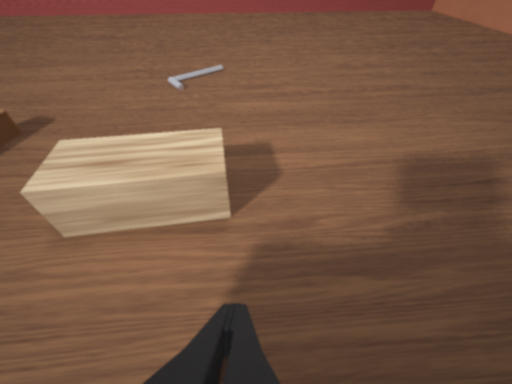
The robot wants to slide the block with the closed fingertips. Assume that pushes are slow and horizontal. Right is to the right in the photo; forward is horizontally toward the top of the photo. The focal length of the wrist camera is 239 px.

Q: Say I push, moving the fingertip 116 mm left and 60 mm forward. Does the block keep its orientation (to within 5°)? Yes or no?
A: No

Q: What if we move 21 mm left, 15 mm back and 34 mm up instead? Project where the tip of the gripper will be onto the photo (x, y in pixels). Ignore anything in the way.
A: (156, 327)

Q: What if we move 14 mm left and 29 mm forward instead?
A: (212, 257)
